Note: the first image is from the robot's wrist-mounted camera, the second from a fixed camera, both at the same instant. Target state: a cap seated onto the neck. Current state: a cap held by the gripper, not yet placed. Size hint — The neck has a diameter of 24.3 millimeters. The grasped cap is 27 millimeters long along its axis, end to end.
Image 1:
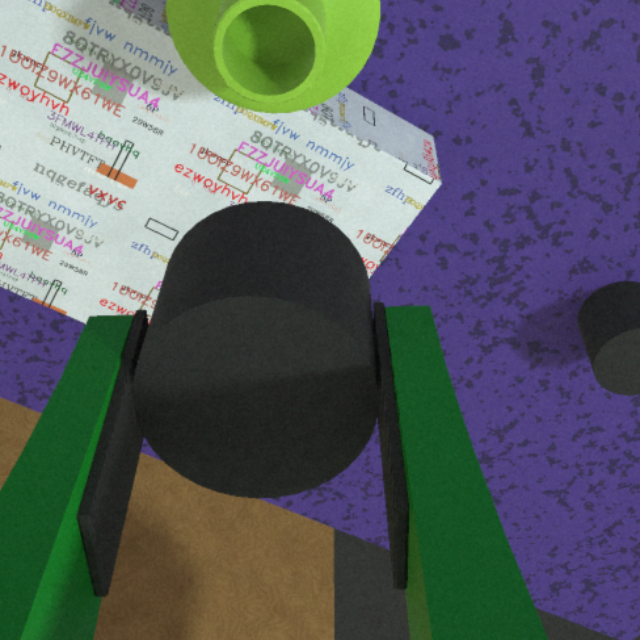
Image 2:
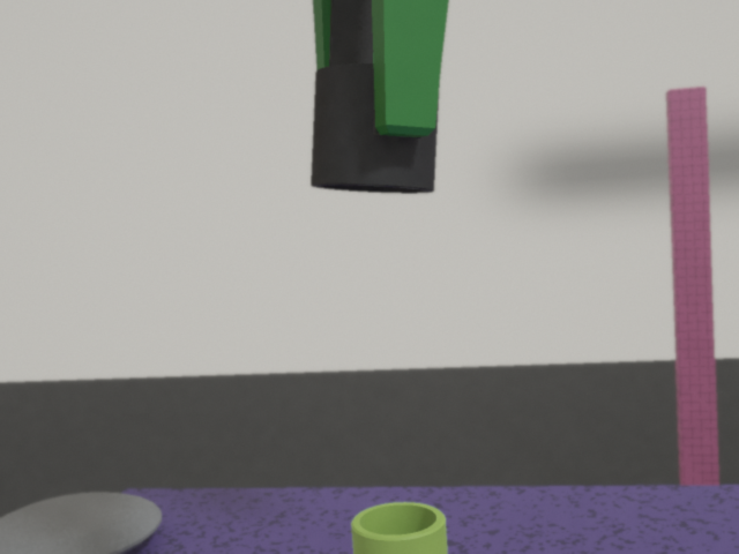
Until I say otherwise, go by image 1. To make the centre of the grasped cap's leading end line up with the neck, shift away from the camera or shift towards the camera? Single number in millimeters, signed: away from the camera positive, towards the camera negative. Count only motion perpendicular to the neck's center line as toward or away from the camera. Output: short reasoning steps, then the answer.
Image 1: leading end at (267, 295), neck at (268, 51)
Image 2: leading end at (372, 189), neck at (398, 519)
Let g be the gap along the axis, d the offset away from image 1's camera, and s the offset to the right in image 1
s ≈ 3.8 mm
In image 1 it looks 33.8 mm out along the axis: 0.38 g + 0.92 d - 0.02 s = 33.8
In image 2 it looks 76.9 mm out along the axis: 0.93 g - 0.09 d - 0.36 s = 76.9
Solving: g = 84.4 mm, d = 2.0 mm
=> -2.0
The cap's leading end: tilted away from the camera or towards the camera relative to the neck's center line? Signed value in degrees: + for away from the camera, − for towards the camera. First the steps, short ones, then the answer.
If it were straight, the cap would be seen about 36° from end-on
It's seen about 29° from end-on
Its tail end leans 36 - 29 = 7° towards the camera, so its leading end points away from the camera
=> 7
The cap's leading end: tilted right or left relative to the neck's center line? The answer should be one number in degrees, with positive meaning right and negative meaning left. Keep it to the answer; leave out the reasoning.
1
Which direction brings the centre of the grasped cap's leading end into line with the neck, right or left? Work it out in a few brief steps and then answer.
Leading end at (267, 295), neck at (268, 51)
Gap along the axis ≈ 84.6 mm
Pushed straight on, it lands at (286, 60)
Its miss has a component of 18.0 px right
Scale that way ≈ 4.71 px/mm
Offset = 18.0 / 4.71 = 3.8 mm
=> left
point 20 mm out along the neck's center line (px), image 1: (264, 92)
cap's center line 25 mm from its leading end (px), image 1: (256, 394)
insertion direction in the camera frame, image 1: [0.02, -0.63, 0.77]
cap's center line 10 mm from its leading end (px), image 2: (374, 147)
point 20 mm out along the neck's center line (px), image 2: (392, 443)
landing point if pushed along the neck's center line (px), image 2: (395, 525)
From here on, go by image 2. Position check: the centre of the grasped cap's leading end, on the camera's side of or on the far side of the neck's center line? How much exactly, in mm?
camera's side, 4.1 mm
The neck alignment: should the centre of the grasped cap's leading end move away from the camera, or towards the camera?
away
